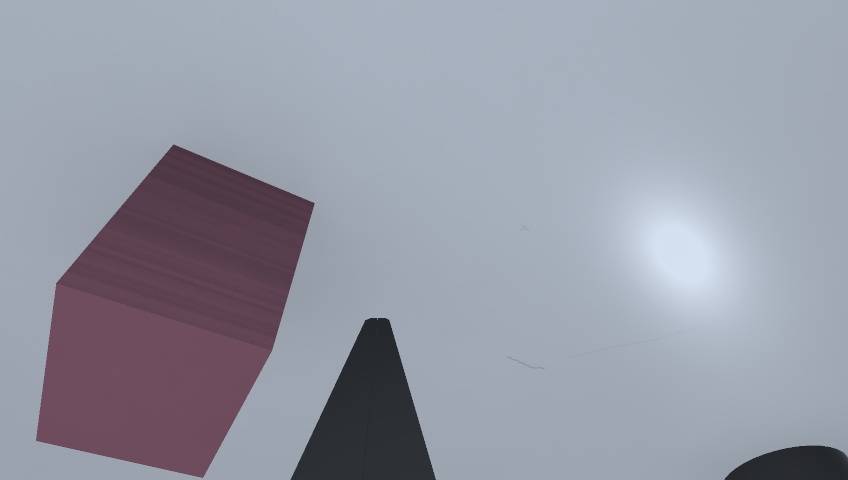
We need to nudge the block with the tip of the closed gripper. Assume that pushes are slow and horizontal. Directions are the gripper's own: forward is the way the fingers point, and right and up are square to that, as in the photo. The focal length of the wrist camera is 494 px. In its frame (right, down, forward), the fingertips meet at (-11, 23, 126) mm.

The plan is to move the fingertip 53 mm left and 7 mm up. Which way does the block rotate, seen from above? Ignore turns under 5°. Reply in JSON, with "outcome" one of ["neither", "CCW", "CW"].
{"outcome": "CW"}

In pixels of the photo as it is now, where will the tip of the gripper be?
(159, 313)

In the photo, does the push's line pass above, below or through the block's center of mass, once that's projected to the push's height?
Below it
